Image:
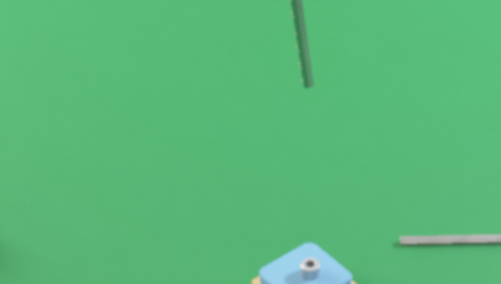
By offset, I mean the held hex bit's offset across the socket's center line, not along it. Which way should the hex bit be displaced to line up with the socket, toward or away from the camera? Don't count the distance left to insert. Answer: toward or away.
toward
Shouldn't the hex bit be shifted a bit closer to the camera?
Yes
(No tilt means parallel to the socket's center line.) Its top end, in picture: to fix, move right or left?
right
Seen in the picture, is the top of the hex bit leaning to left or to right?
left
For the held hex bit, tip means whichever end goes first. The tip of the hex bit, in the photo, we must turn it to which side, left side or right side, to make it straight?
left
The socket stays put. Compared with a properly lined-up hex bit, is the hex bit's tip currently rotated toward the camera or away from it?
The tip is rotated 2.4° away from the camera.
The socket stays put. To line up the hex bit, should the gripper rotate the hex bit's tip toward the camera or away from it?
Rotate the tip 2.4° toward the camera.
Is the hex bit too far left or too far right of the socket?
left
